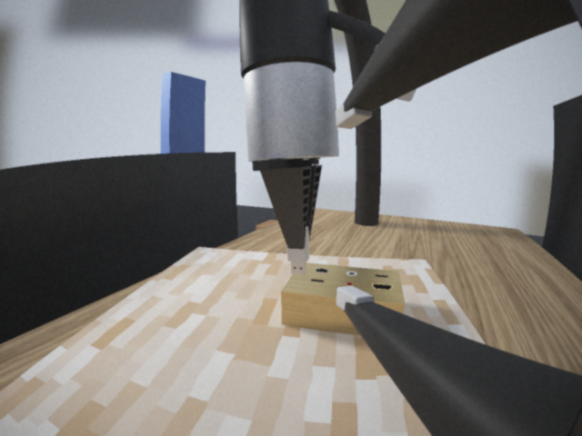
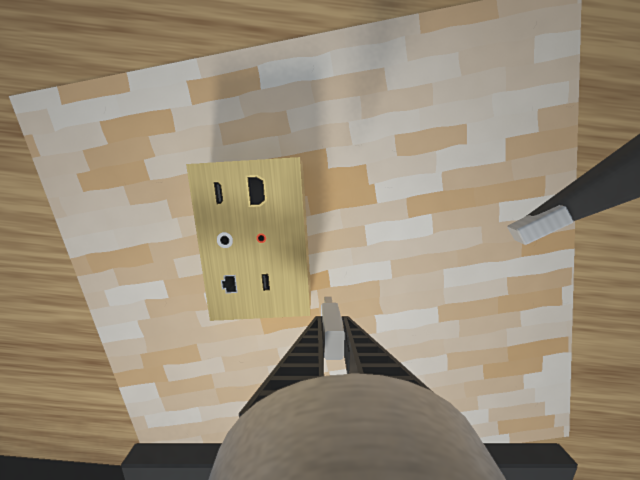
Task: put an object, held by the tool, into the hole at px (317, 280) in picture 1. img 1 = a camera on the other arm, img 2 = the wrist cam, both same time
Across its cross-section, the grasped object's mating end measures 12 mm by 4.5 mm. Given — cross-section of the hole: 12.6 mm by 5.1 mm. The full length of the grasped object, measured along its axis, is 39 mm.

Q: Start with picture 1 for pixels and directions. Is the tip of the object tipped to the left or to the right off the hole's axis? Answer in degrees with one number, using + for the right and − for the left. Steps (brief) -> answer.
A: Tip at (298, 273)
20 mm back along its center line: (298, 250)
If it were straight, that would be at (299, 250)
The difference has a component of 1.1 px to the left
At about 1.26 px/mm, that's 1.1 / 1.26 = 0.9 mm
Its back end leans asin(0.9 / 20) = 3° that way, so its tip points to the right
Answer: 3
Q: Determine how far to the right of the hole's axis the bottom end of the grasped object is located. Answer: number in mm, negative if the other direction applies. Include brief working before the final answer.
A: Tip at (298, 273), hole at (317, 280)
Gap along the axis ≈ 25.4 mm
Pushed straight in, it lands at (298, 300)
Its miss has a component of 18.1 px to the left
Scale that way ≈ 1.09 px/mm
Offset = 18.1 / 1.09 = 16.6 mm
Answer: -16.6
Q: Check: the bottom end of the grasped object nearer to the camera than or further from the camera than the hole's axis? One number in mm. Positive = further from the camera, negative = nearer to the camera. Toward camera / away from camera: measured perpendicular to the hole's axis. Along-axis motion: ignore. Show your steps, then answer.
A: Picture 1: tip at (298, 273), hole at (317, 280)
Picture 2: tip at (327, 305), hole at (265, 282)
Let g be the gap along the axis, d the offset away from picture 1's camera, and s the offset to the right in picture 1
s ≈ -16.6 mm
In picture 1 it looks 5.4 mm out along the axis: 0.9 g + 0.43 d + 0.01 s = 5.4
In picture 2 it looks 40.0 mm across the axis (right is positive): -0.7 d - 0.71 s = 40.0
Solving: g = 25.4 mm, d = -40.3 mm
Answer: -40.3
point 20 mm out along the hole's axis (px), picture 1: (318, 261)
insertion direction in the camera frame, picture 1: [0.00, 0.98, 0.22]
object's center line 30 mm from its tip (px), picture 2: (332, 334)
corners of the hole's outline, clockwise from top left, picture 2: (261, 274), (268, 273), (270, 290), (263, 290)
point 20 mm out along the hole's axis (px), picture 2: (259, 293)
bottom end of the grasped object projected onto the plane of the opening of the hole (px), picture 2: (326, 289)
